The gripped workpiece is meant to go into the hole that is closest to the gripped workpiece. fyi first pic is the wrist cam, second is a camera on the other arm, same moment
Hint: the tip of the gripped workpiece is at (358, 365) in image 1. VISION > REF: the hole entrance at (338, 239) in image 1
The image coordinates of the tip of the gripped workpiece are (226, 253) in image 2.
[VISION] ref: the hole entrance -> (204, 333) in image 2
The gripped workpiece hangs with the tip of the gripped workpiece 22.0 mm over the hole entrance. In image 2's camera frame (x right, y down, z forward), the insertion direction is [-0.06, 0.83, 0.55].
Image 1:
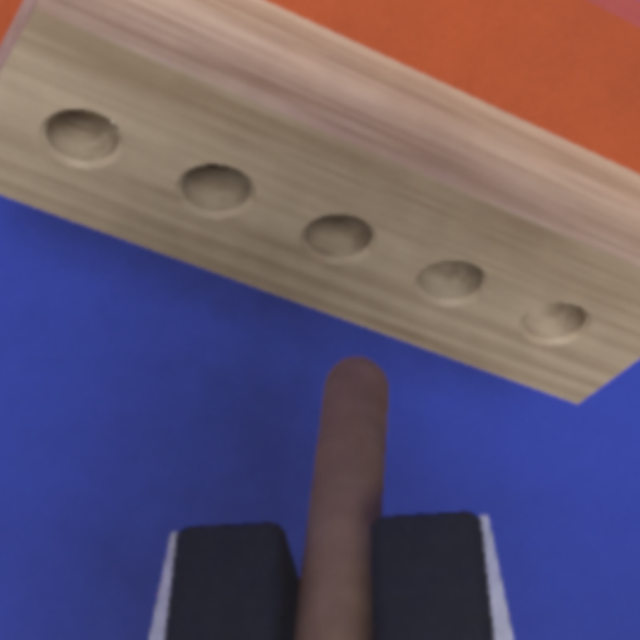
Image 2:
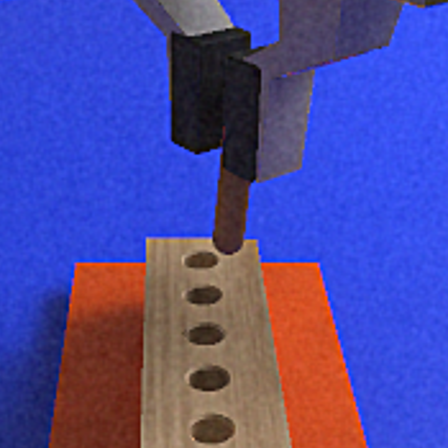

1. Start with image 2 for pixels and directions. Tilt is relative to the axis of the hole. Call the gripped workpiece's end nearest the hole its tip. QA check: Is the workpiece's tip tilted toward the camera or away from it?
The tip is tilted 9° toward the camera.

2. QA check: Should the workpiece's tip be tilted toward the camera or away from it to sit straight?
The tip should be tilted 9° away from the camera.

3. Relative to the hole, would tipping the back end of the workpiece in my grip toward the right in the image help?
No

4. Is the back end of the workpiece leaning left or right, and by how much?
Right, 4°
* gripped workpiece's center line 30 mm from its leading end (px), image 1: (335, 622)
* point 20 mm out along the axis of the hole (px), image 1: (338, 370)
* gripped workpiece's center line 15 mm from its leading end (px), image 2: (233, 191)
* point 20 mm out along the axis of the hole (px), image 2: (206, 261)
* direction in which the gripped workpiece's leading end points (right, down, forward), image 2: [-0.12, 0.91, 0.40]
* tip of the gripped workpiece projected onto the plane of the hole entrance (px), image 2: (224, 332)
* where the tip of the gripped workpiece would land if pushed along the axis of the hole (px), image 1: (356, 219)
